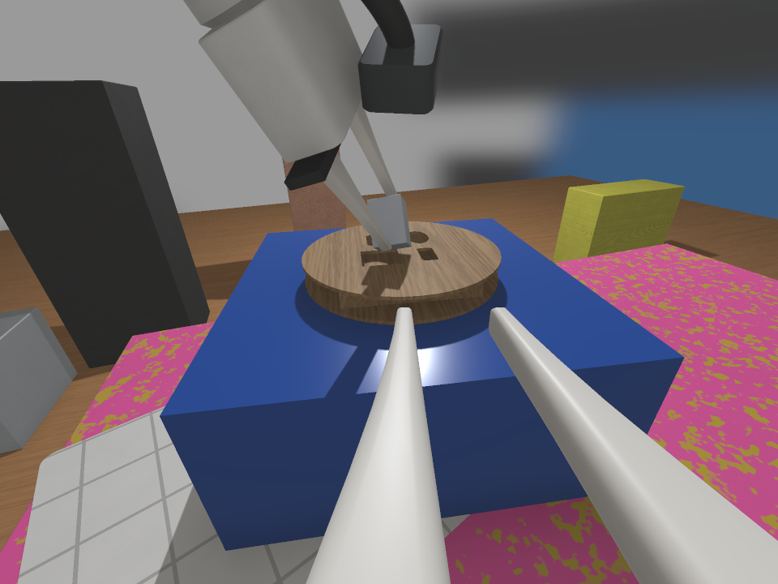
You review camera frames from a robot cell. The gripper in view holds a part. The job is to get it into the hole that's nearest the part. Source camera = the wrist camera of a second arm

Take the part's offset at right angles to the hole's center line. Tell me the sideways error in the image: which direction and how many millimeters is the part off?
Right, 9.7 mm
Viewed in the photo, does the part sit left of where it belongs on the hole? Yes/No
No
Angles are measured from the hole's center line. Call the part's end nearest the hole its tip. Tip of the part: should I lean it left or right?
Left.
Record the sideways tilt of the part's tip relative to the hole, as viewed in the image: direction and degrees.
Right, 5.3°
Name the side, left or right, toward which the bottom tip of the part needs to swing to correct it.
left
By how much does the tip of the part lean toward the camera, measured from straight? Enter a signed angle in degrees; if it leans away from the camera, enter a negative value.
29.2°
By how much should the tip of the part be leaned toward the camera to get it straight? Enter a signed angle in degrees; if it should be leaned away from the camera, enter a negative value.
-29.2°
